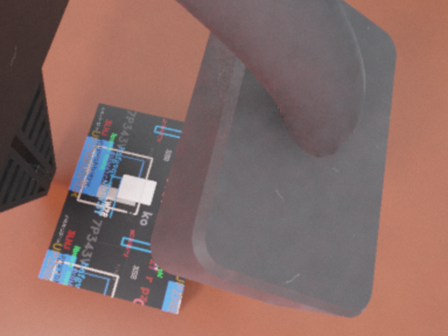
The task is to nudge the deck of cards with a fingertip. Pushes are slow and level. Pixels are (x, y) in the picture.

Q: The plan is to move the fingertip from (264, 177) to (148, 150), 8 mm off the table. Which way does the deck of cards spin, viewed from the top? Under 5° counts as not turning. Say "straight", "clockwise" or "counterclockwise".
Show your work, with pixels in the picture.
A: In the picture, it goes mostly left.
The center of mass is at (137, 204).
The push's line passes above the center of mass.
Pushing left, above the center of mass, turns it counterclockwise.
Answer: counterclockwise
